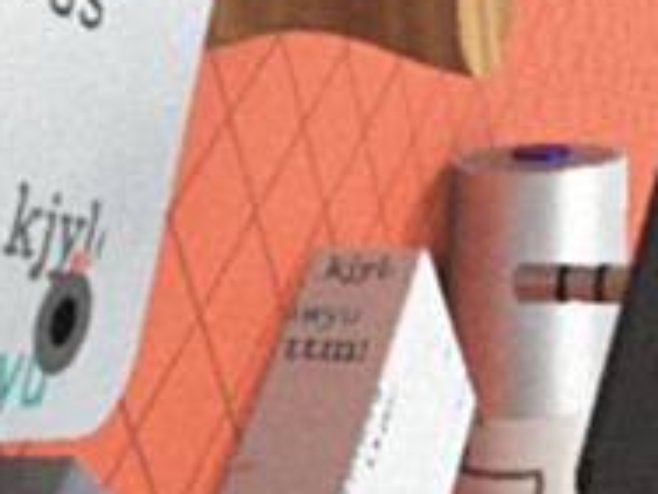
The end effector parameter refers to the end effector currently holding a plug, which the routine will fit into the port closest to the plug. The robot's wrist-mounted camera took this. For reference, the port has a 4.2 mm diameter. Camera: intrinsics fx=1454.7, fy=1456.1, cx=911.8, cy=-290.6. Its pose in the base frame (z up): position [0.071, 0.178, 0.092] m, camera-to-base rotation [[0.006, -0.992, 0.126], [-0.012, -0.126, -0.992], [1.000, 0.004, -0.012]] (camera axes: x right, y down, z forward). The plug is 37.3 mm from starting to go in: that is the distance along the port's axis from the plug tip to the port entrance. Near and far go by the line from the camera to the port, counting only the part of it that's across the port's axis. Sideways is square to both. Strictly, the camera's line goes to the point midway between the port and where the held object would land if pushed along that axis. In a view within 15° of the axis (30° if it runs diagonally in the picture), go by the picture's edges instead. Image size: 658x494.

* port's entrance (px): (63, 321)
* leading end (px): (515, 283)
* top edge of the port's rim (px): (68, 295)
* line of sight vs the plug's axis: 75°
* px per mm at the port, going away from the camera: 6.3
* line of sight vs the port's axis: 61°
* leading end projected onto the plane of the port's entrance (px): (117, 279)
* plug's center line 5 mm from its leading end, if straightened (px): (568, 283)
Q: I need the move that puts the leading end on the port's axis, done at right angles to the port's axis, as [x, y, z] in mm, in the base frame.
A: [-1.4, 8.4, 0.0]
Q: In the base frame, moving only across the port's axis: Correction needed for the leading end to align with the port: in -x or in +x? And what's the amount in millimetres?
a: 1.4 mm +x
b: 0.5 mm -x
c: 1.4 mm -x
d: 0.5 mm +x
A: c
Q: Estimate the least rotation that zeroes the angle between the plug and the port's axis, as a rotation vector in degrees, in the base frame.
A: [0, 0, 0]
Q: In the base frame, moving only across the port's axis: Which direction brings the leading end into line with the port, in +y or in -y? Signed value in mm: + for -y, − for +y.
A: -8.4
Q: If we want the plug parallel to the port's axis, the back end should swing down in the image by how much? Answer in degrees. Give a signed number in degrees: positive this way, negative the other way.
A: 0
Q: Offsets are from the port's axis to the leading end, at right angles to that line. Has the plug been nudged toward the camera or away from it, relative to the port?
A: Away from it
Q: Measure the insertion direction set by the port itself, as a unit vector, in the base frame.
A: [0.00, 0.00, -1.00]
